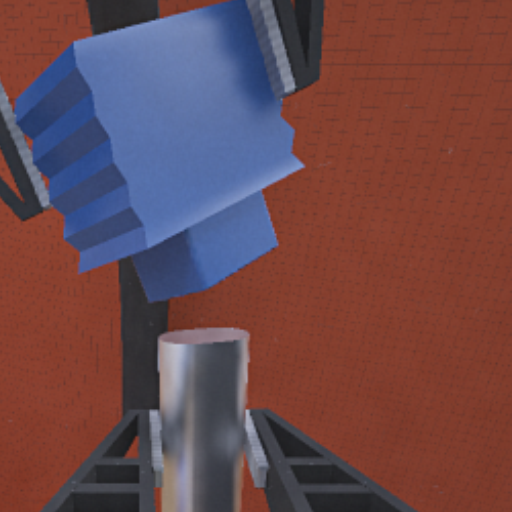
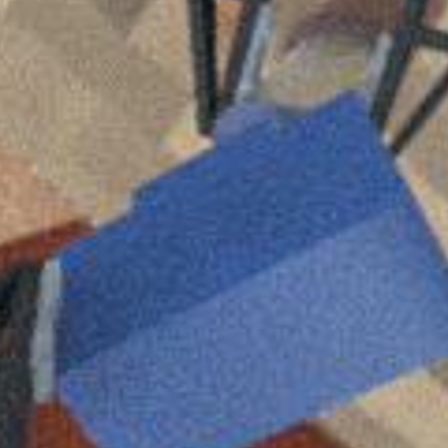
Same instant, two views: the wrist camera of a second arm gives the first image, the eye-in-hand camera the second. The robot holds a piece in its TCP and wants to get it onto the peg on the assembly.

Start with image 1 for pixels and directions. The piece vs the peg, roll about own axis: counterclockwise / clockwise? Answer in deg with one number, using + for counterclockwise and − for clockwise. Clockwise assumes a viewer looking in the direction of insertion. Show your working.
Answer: Across its leading end, its midline runs from (184, 282) to (246, 266)
Matched to the peg, that would run from (201, 273) to (226, 276)
So it's rolled about 31° counterclockwise
Answer: 31
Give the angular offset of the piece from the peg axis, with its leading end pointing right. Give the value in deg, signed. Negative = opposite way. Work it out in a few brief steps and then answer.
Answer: Leading end at (213, 275)
30 mm back along its center line: (149, 97)
If it were straight, that would be at (217, 77)
The difference has a component of 68.0 px left
At about 6.44 px/mm, that's 68.0 / 6.44 = 10.6 mm
Its tail end leans asin(10.6 / 30) = 21° that way, so its leading end points right
Answer: 21
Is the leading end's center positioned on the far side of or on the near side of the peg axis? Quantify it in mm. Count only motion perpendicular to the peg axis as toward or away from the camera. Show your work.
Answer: Image 1: leading end at (213, 275), peg at (203, 335)
Image 2: leading end at (226, 200), peg at (270, 143)
Let g be the gap along the axis, d the offset away from image 1's camera, and s the offset to the right in image 1
s ≈ 1.4 mm
In image 1 it looks 10.5 mm out along the axis: 0.97 g + 0.23 d = 10.5
In image 2 it looks 8.8 mm out along the axis: 0.35 g + 0.89 d + 0.29 s = 8.8
Solving: g = 9.5 mm, d = 5.7 mm
Answer: 5.7 mm to the far side
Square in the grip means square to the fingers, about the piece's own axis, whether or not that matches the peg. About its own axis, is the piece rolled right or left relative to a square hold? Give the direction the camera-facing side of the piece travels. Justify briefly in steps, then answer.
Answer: Across its leading end, its midline runs from (184, 282) to (246, 266)
Square in the fingers, that would run from (201, 273) to (226, 276)
So it's rolled about 31° right
Answer: Right
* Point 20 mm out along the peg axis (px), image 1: (205, 212)
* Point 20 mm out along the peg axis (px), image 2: (229, 190)
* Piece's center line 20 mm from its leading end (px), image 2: (239, 275)
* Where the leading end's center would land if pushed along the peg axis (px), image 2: (245, 178)
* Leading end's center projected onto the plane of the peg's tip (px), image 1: (211, 327)
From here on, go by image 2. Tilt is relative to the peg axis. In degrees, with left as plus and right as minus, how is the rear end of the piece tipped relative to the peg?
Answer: -20°
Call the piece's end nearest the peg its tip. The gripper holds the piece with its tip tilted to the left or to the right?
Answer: The tip is tilted to the left.
